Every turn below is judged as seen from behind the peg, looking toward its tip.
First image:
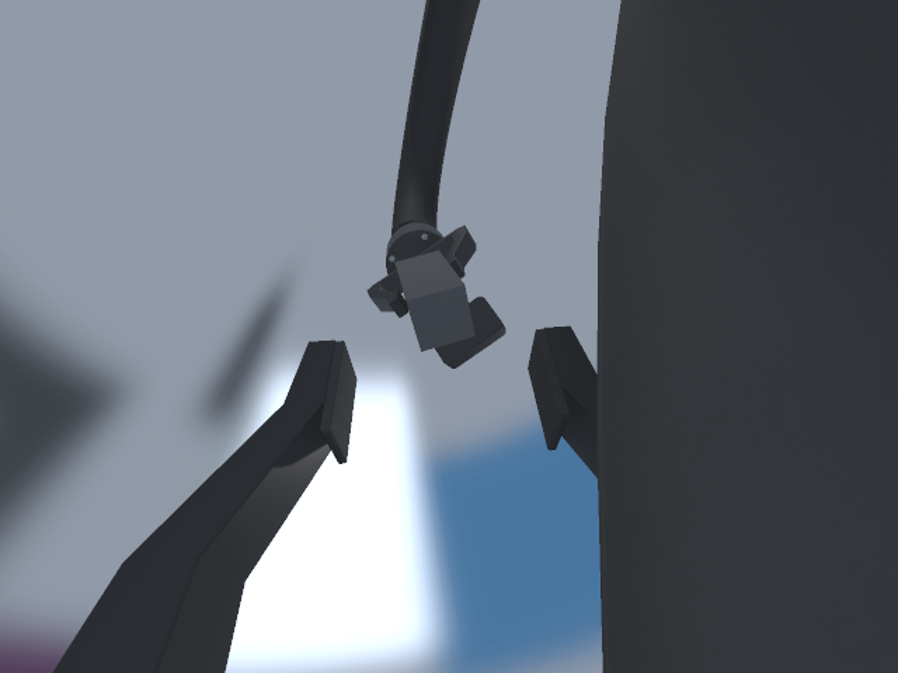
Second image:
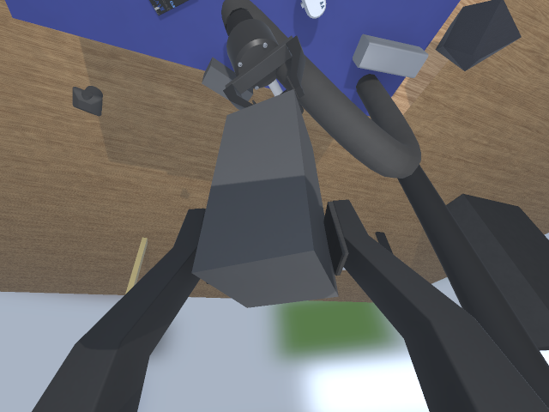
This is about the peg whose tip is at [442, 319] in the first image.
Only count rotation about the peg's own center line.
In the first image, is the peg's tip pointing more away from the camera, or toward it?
toward

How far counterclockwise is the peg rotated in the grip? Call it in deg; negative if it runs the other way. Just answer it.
20.0
